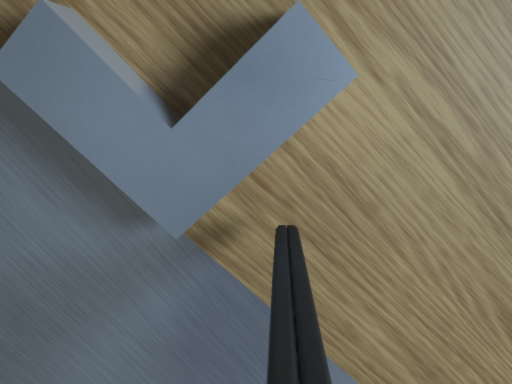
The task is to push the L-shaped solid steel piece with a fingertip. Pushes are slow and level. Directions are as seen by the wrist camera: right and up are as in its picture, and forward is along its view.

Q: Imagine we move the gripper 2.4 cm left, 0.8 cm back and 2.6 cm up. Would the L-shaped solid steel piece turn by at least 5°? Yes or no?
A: No
